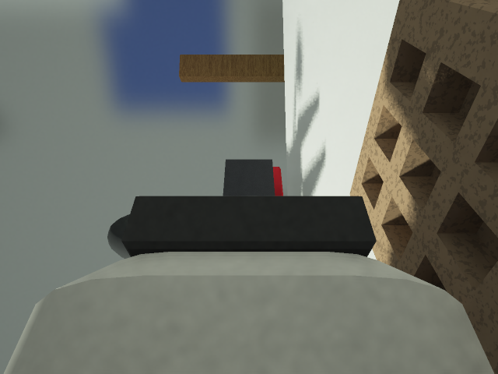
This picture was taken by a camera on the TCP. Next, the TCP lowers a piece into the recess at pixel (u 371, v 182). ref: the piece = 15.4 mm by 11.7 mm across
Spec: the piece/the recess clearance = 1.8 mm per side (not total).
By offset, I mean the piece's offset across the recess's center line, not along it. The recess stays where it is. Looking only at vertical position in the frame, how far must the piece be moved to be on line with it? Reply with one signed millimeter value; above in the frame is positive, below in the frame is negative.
+3.7 mm

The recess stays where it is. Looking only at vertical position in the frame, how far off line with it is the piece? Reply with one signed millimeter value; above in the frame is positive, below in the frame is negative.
-3.7 mm

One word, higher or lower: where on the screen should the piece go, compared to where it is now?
higher

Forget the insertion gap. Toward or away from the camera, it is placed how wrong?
Too much toward the camera

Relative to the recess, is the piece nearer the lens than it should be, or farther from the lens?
Nearer

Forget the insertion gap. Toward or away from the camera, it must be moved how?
Away from the camera
